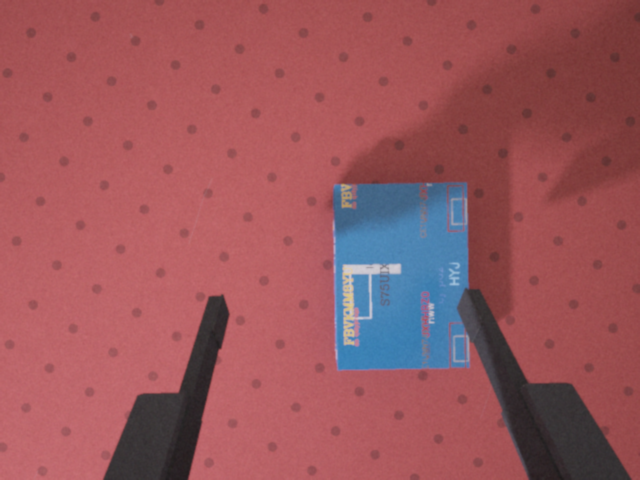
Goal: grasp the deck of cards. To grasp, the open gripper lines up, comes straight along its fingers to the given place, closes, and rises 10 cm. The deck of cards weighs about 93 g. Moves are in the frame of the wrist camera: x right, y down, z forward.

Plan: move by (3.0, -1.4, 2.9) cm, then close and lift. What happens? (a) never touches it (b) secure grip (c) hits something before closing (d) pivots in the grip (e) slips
b
